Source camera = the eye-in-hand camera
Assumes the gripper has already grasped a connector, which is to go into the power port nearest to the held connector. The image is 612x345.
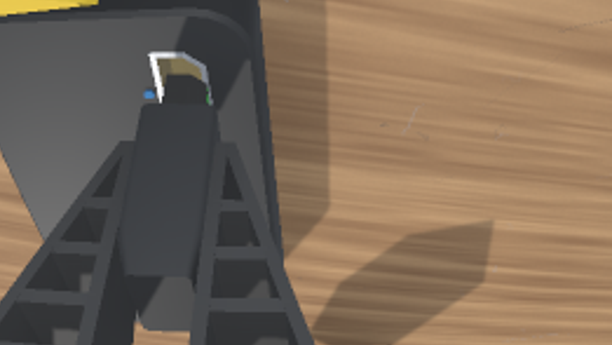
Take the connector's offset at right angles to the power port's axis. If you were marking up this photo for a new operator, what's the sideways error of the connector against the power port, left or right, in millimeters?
Right, 2 mm
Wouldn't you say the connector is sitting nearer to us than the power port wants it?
No
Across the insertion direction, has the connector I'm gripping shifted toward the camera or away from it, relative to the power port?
It has shifted away from the camera.
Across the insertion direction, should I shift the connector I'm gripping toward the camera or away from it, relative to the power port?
I should shift it toward the camera.
